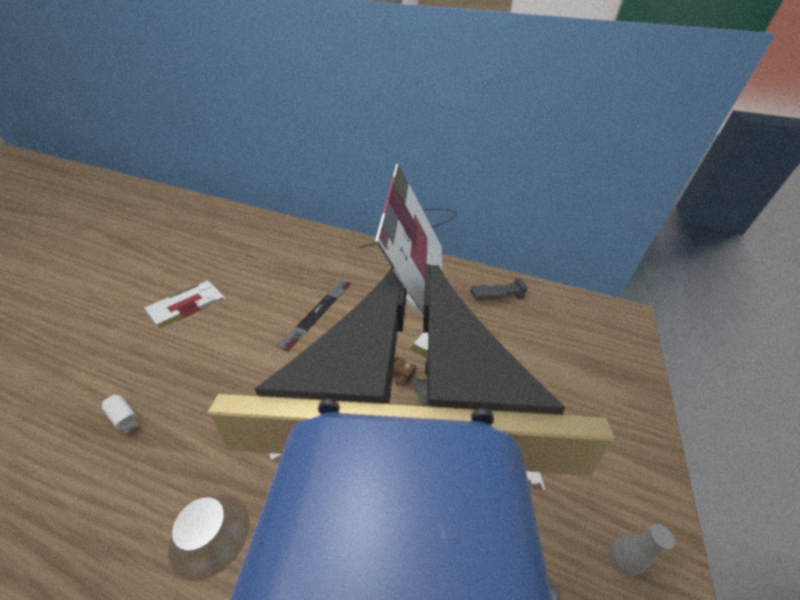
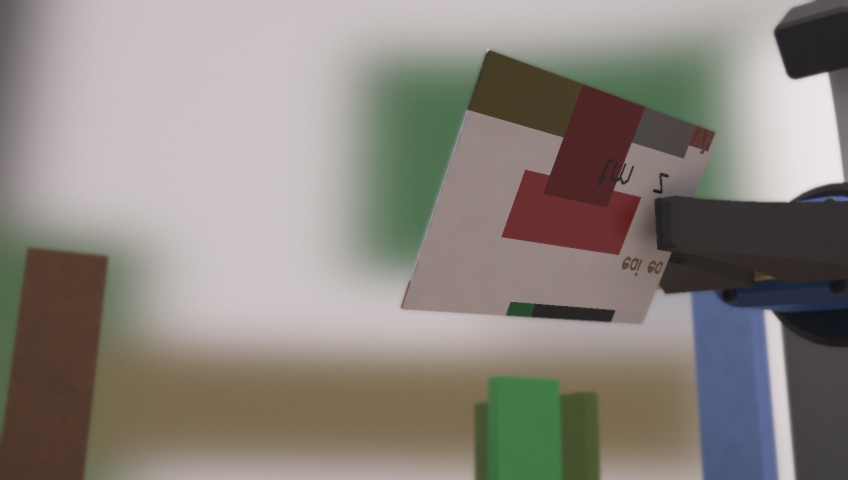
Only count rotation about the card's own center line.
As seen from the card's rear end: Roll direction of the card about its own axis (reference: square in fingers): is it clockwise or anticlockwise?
Anticlockwise
